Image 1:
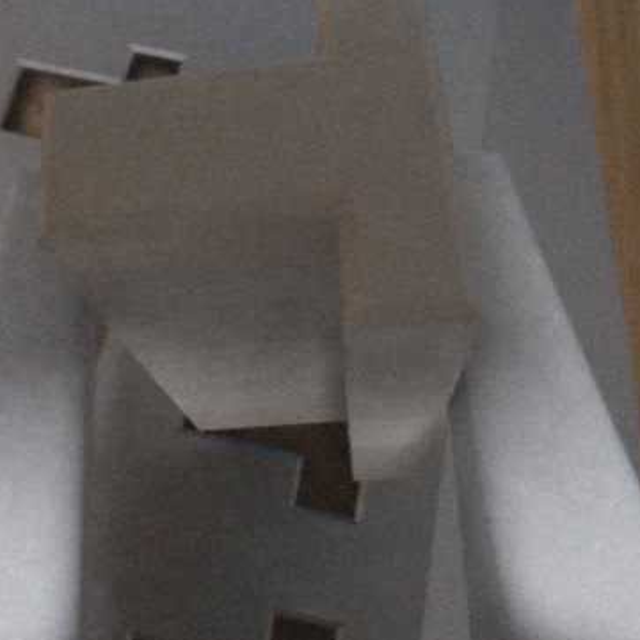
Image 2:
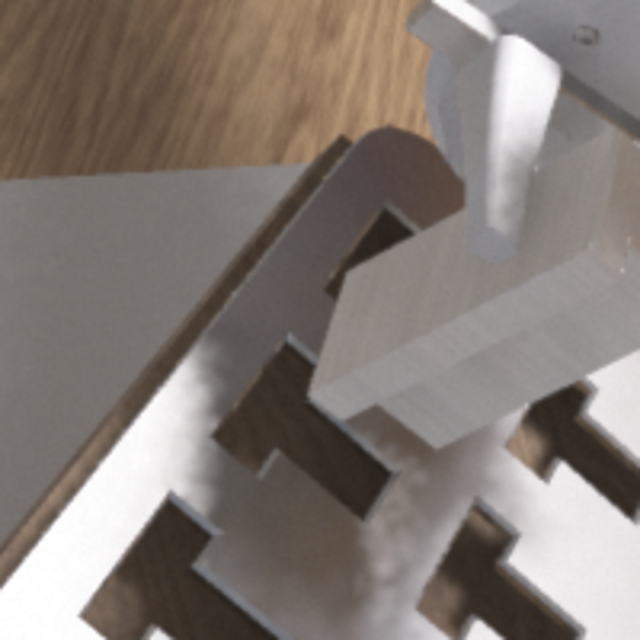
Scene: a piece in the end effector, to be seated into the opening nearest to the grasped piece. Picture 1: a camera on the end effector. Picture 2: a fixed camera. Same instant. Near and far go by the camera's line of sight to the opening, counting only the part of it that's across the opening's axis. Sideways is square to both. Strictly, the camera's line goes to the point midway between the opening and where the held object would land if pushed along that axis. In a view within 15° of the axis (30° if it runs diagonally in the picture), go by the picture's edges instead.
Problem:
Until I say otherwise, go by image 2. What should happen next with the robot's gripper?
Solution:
Tilt the piece's tail end 10.3 degrees up in the image, pivoting on its tip. Twist it 14.8 degrees clockwise, as seen from its tail end. Move the piece 1.0 mm down in the image. Then guide it straight in.

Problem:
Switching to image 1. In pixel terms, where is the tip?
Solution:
(298, 381)

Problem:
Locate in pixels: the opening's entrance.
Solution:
(280, 404)

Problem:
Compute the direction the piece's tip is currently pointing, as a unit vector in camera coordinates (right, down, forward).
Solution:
[0.17, 0.38, 0.91]

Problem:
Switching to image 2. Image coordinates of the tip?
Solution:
(382, 380)

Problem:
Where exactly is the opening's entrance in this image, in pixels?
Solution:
(318, 440)

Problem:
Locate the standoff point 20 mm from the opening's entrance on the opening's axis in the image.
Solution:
(379, 389)

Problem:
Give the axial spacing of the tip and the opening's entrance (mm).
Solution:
22.1 mm

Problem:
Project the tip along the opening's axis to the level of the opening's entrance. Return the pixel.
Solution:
(314, 437)

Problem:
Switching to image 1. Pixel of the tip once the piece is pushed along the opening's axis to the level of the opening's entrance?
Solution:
(285, 406)

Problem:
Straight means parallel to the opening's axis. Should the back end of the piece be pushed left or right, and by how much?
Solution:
Right, 9.9°

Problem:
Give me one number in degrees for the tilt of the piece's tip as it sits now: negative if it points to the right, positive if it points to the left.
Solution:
-9.9°

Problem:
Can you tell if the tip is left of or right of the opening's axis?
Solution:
right

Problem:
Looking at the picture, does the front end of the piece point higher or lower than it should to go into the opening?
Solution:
lower

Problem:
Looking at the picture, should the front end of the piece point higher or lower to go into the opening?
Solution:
higher
